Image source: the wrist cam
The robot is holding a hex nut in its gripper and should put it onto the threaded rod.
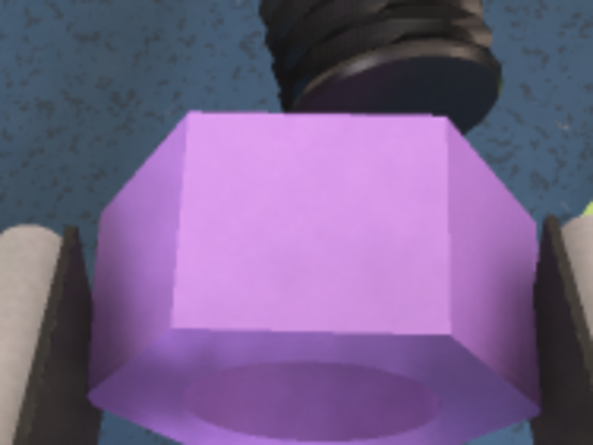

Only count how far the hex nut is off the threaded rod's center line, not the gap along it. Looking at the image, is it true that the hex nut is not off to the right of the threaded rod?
Yes
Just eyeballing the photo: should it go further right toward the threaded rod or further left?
It should go further right.
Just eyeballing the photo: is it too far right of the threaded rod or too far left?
It's too far left.
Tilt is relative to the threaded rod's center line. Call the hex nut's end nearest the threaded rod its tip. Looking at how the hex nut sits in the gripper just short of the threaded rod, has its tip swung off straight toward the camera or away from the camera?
Its tip has swung 4° away from the camera.
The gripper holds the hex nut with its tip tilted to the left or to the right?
The tip is tilted to the right.
